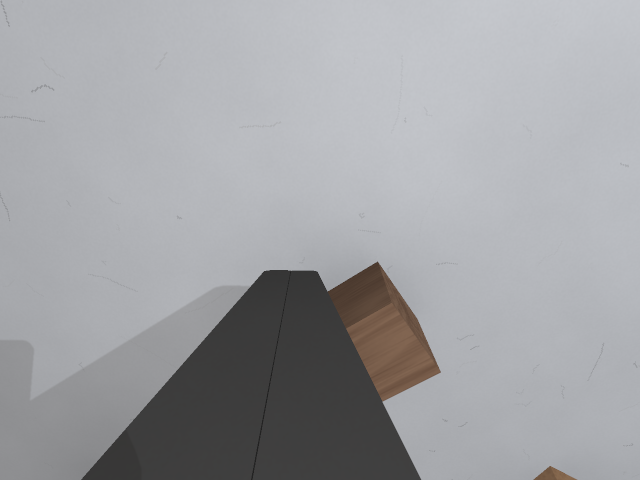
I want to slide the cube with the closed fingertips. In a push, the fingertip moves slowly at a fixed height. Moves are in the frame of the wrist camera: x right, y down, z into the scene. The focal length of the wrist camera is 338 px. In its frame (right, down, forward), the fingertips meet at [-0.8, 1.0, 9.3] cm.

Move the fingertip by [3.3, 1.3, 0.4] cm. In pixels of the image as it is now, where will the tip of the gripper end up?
[408, 318]

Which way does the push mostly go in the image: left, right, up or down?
right

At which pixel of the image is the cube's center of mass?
[369, 332]

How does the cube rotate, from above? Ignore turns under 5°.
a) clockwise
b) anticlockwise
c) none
a
